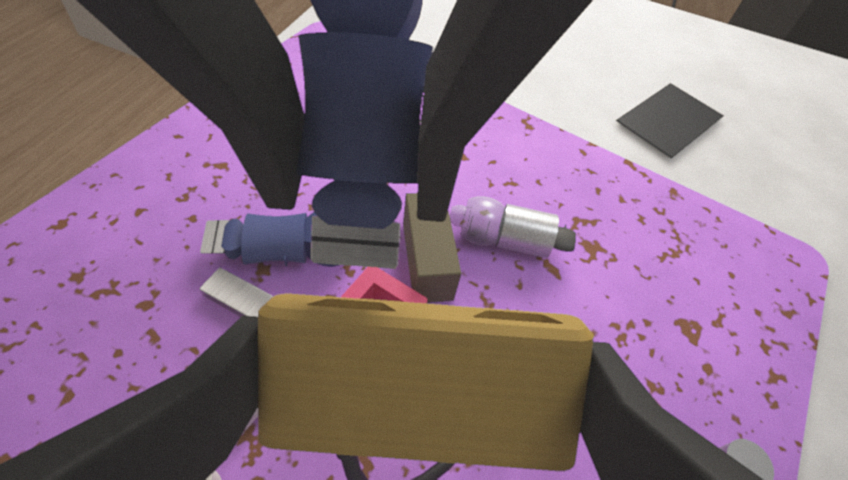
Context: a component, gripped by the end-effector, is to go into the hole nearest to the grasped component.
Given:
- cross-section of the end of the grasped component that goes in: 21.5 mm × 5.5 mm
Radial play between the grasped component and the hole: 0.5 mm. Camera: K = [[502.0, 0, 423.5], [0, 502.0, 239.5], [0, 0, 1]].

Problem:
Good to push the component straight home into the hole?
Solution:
Yes. It's lined up and straight, so slide it straight in.

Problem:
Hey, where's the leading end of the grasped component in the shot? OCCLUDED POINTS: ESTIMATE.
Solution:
(355, 263)

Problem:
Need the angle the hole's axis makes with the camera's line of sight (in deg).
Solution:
71 deg

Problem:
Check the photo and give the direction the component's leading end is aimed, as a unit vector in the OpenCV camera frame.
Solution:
[-0.07, 0.98, 0.20]

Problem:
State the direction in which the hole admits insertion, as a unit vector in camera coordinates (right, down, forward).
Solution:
[-0.07, 0.98, 0.20]

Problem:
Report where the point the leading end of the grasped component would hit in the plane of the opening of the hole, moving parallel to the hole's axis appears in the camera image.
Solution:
(354, 304)
